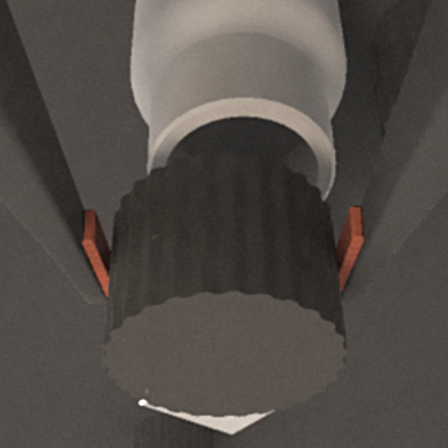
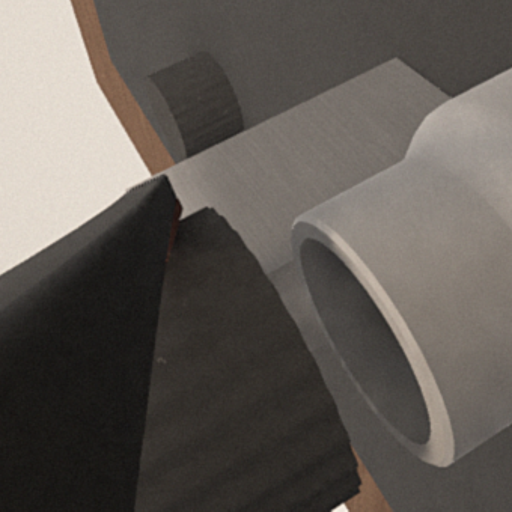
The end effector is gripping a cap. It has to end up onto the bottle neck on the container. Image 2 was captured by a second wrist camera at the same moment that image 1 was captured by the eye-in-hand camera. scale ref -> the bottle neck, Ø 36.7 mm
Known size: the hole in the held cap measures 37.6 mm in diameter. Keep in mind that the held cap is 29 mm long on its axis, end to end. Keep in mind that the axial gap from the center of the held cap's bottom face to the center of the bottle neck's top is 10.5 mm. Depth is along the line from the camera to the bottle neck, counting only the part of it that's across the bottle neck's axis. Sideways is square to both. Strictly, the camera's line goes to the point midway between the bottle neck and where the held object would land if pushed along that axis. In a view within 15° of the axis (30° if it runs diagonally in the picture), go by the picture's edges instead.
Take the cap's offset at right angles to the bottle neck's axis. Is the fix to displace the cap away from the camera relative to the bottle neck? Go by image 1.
No

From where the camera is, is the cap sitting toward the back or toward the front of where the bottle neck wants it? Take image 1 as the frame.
back

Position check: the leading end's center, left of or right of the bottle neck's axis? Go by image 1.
left

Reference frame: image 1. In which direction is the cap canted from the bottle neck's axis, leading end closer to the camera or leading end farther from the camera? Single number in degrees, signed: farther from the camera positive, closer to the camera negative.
-0.5

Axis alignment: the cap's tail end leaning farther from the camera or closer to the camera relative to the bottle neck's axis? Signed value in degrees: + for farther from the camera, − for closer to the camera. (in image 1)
0.5
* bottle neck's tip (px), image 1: (241, 179)
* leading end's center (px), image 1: (223, 235)
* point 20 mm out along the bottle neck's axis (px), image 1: (243, 258)
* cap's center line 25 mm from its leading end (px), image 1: (224, 344)
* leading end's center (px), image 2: (273, 342)
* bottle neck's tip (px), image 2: (358, 337)
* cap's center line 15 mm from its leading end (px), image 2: (178, 396)
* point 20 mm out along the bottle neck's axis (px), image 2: (233, 411)
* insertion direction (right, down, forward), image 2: [0.88, -0.40, 0.24]
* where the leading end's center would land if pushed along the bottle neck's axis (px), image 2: (335, 306)
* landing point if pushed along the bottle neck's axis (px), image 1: (222, 195)

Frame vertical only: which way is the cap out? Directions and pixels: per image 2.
Toward the top

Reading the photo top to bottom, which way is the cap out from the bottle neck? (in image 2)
Toward the top
